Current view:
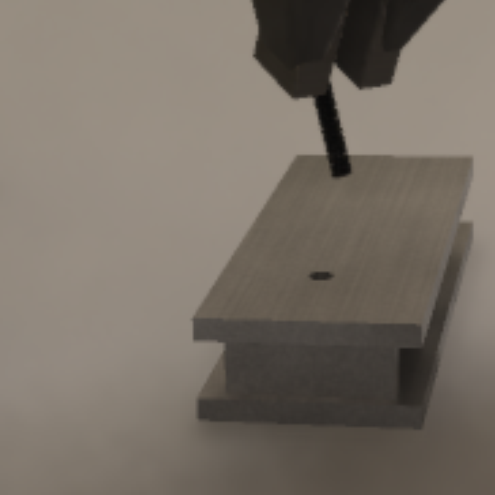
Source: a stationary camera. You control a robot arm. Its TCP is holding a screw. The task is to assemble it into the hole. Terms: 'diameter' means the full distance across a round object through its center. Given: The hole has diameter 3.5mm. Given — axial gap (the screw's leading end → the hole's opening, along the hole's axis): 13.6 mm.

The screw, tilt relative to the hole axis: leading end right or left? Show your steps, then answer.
Leading end at [342, 175]
10 mm back along its center line: [324, 101]
If it were straight, that would be at [340, 100]
The difference has a component of 16.2 px left
At about 7.71 px/mm, that's 16.2 / 7.71 = 2.1 mm
Its top leans asin(2.1 / 10) = 12° that way, so its leading end points right
So: right
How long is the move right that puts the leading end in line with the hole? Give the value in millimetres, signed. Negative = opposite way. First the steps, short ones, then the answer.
Leading end at [342, 175], hole at [321, 276]
Gap along the axis ≈ 13.6 mm
Pushed straight in, it lands at [344, 273]
Its miss has a component of 23.3 px right
Scale that way ≈ 7.43 px/mm
Offset = 23.3 / 7.43 = 3.1 mm
So: -3.1
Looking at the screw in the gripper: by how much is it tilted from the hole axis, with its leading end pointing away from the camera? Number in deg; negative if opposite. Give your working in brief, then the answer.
If it were straight, the screw would be seen about 74° from end-on
It's seen about 79° from end-on
Its top leans 79 - 74 = 5° away from the camera, so its leading end points towards the camera
So: -5
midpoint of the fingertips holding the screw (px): [322, 71]
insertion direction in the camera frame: [0.05, 0.91, 0.40]
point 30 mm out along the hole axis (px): [315, 52]
